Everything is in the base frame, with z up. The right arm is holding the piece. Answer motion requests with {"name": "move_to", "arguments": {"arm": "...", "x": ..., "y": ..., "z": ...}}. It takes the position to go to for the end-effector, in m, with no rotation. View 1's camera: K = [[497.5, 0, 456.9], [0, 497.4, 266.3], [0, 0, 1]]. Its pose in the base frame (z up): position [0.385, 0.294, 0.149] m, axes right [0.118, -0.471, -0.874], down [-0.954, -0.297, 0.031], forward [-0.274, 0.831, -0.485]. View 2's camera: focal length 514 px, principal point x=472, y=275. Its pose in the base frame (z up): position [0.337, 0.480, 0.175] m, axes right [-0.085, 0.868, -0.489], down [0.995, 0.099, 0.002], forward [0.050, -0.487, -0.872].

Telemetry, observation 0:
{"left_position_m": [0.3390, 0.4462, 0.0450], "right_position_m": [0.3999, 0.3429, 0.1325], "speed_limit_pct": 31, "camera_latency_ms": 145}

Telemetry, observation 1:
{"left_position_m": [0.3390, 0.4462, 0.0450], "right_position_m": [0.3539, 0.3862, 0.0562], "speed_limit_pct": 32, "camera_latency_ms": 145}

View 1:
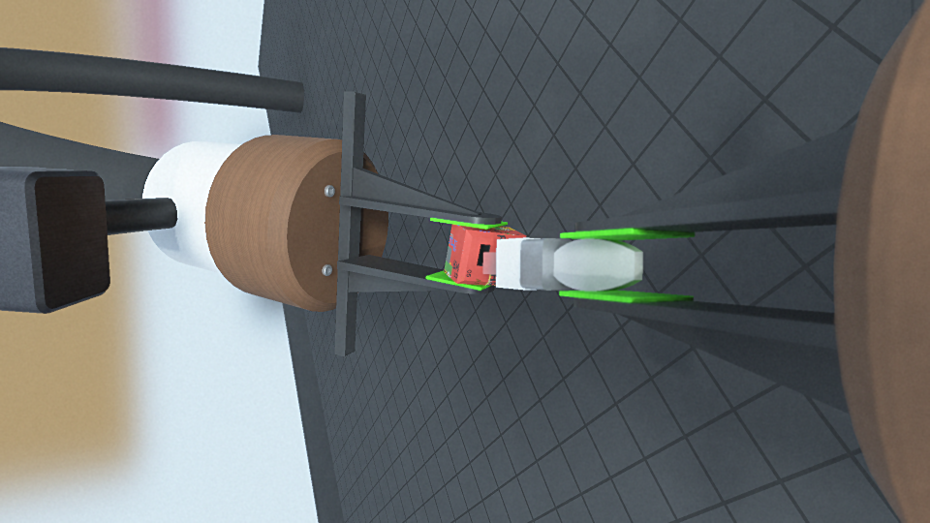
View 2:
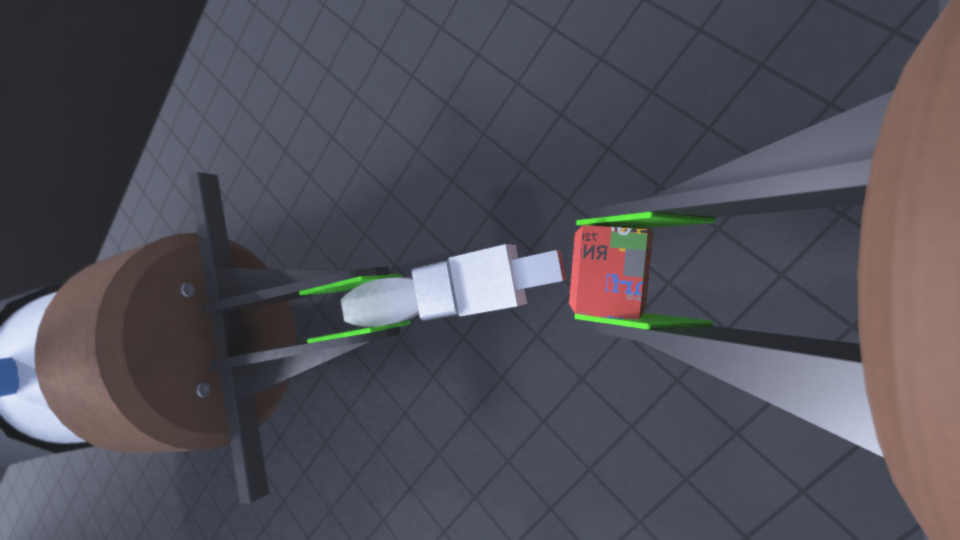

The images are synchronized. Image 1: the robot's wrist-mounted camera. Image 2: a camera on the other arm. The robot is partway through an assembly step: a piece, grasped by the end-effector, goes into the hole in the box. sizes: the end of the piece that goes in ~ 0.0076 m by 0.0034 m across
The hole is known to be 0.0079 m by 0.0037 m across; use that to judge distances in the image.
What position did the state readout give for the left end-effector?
[0.3390, 0.4462, 0.0450]
